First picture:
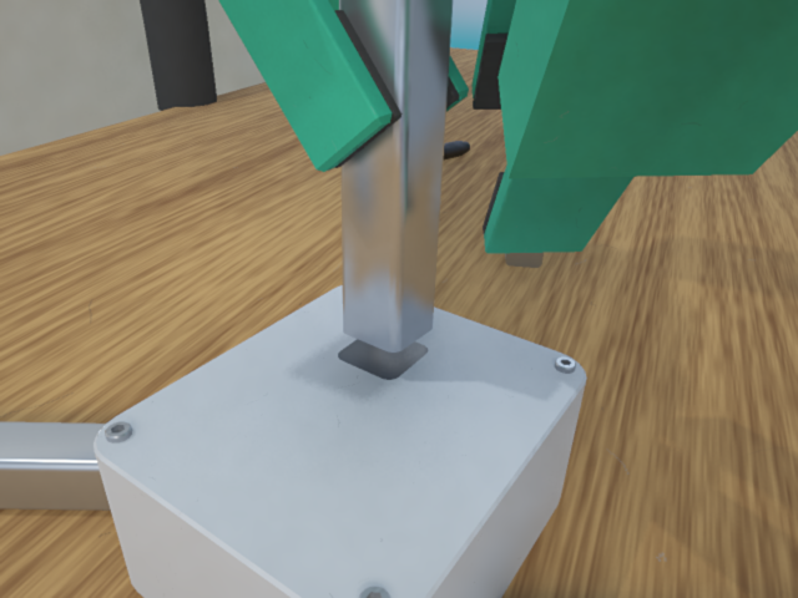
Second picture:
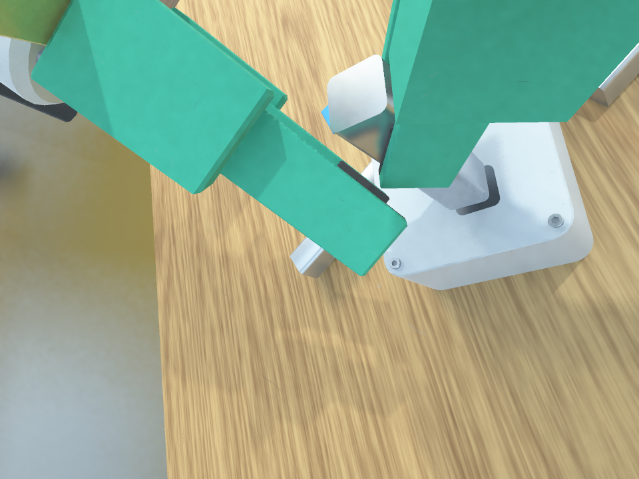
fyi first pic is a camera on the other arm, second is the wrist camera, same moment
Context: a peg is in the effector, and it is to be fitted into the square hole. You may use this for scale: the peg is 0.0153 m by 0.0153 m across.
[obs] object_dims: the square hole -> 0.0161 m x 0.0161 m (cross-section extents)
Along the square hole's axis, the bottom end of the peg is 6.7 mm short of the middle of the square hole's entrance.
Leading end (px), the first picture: (388, 328)
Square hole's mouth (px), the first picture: (383, 352)
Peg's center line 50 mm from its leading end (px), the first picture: (394, 89)
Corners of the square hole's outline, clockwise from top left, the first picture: (332, 356), (375, 325), (432, 348), (391, 383)
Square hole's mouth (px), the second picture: (474, 190)
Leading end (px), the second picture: (464, 185)
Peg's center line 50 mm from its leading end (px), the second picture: (398, 130)
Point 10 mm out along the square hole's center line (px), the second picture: (463, 181)
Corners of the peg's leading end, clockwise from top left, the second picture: (440, 172), (482, 158), (490, 199), (447, 211)
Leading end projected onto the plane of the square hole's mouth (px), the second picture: (471, 191)
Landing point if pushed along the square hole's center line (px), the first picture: (387, 353)

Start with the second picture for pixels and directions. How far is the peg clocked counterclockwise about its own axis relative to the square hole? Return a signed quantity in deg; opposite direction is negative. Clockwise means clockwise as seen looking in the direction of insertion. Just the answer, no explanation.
-2

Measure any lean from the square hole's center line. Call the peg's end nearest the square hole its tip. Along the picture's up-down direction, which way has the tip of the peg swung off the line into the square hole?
Upward

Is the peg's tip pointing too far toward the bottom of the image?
No
